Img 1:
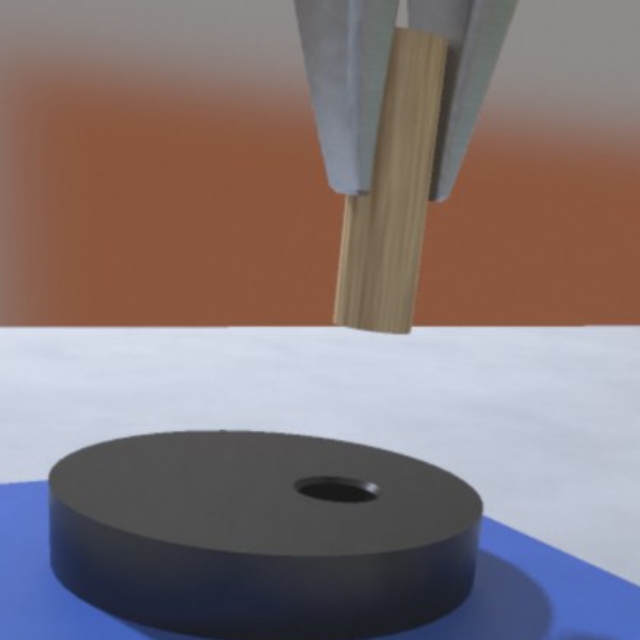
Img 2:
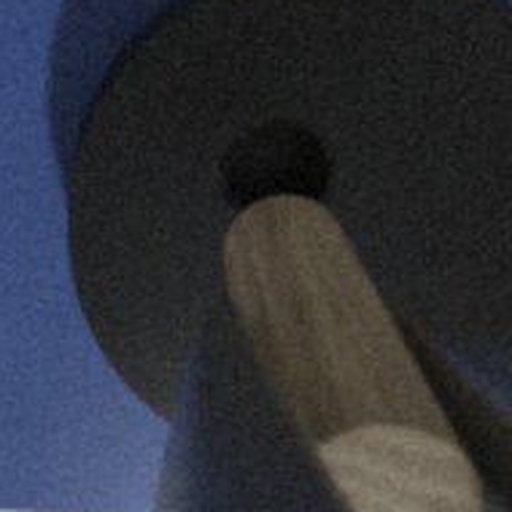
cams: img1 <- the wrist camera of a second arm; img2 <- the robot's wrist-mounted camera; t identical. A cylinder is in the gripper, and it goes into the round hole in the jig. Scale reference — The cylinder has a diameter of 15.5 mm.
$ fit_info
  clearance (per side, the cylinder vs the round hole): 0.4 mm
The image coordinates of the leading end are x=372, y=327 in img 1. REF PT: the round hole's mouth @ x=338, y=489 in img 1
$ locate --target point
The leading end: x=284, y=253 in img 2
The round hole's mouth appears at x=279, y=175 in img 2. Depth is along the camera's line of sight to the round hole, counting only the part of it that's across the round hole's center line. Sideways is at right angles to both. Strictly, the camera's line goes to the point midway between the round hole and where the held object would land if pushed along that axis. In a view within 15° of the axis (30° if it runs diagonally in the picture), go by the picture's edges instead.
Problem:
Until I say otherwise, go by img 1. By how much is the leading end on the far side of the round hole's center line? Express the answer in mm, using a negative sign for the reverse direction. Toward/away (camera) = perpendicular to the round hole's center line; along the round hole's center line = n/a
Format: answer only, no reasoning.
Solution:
3.1
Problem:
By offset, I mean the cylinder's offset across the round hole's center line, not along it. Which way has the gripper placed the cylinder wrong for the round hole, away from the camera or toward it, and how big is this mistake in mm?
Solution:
Away from the camera, 3.1 mm.
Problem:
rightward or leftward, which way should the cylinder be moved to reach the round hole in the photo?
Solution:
leftward
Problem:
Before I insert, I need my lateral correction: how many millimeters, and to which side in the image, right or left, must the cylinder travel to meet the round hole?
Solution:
4.1 mm, left
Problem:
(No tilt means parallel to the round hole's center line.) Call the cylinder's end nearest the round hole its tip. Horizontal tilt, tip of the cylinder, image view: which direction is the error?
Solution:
Left
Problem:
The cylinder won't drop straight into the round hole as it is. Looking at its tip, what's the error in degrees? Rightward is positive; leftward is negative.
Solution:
-2°
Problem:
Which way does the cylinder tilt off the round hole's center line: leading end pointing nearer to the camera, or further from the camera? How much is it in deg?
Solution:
nearer, 1°
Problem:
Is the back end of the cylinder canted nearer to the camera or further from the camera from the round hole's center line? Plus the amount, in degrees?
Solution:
further, 1°
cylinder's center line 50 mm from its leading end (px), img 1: x=404, y=50
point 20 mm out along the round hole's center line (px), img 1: x=346, y=392
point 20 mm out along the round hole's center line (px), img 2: x=304, y=219
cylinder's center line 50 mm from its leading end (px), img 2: x=375, y=497
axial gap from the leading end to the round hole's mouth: 32.9 mm
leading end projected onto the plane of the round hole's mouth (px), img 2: x=247, y=174
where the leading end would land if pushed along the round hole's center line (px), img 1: x=358, y=486
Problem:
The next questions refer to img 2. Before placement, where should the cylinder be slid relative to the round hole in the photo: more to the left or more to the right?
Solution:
It should be slid more to the right.
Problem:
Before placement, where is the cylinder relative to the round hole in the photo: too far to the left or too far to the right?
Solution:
It's too far to the left.
